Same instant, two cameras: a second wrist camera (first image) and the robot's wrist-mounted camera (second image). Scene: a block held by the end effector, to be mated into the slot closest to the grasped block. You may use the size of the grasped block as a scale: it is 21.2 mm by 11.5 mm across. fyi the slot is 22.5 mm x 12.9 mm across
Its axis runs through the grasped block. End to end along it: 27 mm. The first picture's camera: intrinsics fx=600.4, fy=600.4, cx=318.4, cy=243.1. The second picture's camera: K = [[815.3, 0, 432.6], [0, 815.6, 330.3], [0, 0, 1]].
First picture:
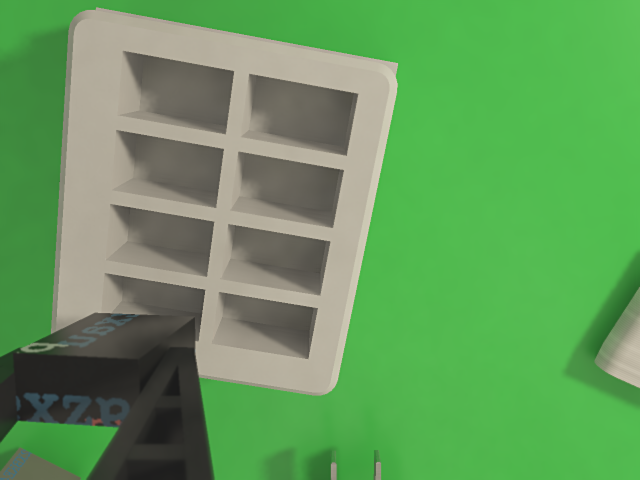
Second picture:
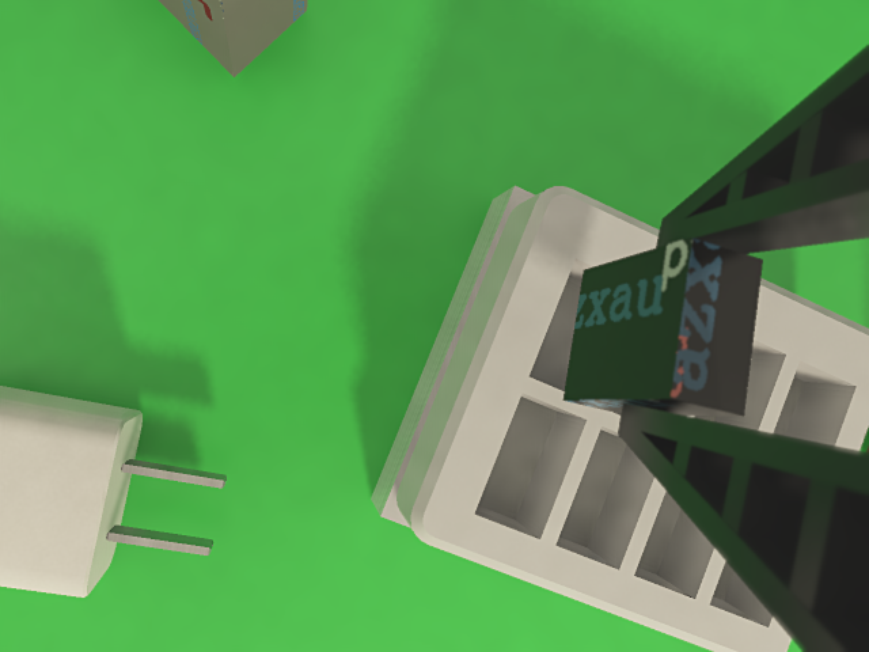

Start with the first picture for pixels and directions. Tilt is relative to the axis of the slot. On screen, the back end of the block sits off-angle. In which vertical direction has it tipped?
Up

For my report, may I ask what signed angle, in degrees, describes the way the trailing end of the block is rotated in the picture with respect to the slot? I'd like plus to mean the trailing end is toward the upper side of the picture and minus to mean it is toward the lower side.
+9°

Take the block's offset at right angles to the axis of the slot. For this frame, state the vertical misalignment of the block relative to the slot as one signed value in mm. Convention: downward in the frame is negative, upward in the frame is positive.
-1.7 mm

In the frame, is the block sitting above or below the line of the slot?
Below

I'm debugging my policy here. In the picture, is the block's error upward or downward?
Downward

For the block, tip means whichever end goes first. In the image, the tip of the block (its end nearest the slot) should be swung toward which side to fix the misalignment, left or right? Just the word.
left

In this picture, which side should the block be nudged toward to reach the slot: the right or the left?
It should be nudged toward the left.

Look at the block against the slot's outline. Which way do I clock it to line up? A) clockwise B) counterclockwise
A

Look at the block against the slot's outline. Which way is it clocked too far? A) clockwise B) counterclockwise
B
